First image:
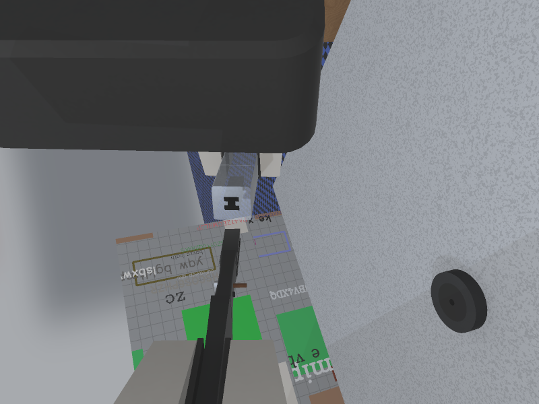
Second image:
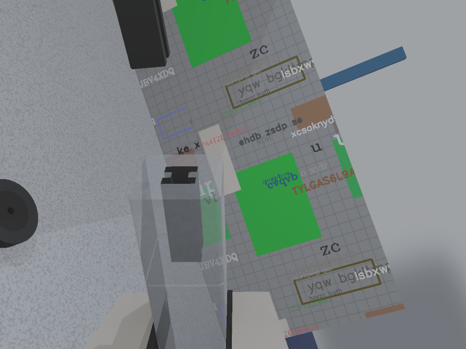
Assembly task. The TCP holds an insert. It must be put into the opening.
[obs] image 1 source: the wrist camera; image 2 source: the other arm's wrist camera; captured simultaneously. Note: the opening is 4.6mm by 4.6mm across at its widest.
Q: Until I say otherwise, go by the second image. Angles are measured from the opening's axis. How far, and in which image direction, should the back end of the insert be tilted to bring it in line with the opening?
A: 5° to the right

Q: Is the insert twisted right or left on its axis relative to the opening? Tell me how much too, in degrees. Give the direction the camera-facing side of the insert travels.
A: right, 1°

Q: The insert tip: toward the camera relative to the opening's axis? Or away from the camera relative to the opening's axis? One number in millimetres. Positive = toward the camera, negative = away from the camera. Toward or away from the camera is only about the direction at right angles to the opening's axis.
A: -2

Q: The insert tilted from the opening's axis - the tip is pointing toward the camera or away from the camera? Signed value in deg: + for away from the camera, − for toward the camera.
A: 5
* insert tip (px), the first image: (232, 235)
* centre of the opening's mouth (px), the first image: (231, 203)
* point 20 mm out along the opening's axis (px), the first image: (221, 240)
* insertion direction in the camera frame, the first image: [0.05, -0.49, 0.87]
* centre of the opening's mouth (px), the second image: (179, 174)
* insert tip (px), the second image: (151, 61)
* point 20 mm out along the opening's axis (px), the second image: (163, 20)
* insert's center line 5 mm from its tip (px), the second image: (141, 18)
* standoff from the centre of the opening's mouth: 15 mm
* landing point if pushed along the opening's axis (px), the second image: (165, 169)
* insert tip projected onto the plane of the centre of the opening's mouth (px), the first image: (239, 207)

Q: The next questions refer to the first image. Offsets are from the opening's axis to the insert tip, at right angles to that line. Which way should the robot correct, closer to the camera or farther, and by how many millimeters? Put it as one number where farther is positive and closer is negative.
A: -1 mm

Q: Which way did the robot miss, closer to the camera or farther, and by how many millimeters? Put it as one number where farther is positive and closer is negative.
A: +1 mm
